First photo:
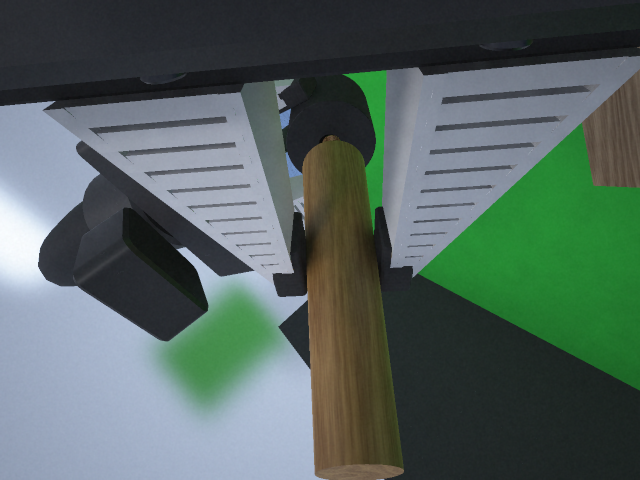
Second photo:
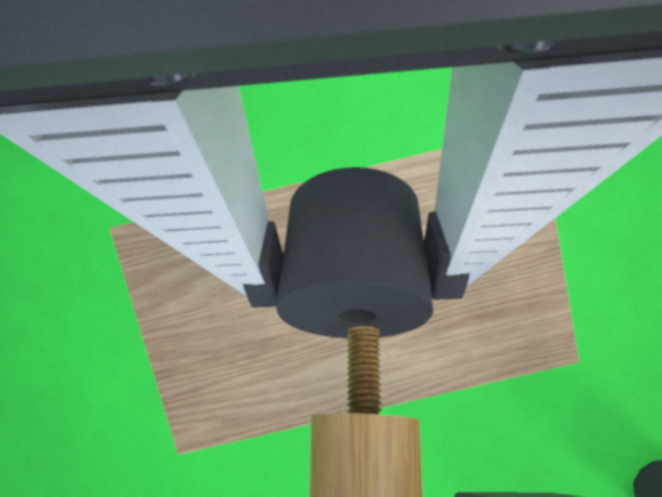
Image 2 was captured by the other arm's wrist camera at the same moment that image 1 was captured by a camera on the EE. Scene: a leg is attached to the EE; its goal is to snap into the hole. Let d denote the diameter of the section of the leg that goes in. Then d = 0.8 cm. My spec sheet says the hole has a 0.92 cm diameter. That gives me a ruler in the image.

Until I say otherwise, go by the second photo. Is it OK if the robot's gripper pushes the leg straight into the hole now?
Not yet. Shift the leg 1 mm to the left and 2 mm nearer to the camera. Then guide it straight in.
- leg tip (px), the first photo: [331, 143]
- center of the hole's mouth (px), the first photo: [329, 144]
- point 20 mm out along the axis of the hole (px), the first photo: [330, 170]
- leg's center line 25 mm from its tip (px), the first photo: [334, 178]
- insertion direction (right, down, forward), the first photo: [0.00, -0.71, 0.71]
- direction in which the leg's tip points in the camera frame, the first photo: [-0.02, -0.71, 0.71]
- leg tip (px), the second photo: [363, 330]
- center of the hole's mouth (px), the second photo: [357, 316]
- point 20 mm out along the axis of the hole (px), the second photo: [358, 406]
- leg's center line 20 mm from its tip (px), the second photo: [364, 423]
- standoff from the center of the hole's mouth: 3 mm
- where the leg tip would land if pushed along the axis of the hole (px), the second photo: [363, 318]
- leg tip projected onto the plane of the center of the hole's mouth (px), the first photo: [331, 140]

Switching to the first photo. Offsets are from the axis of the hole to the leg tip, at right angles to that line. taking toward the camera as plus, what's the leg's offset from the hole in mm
+2 mm
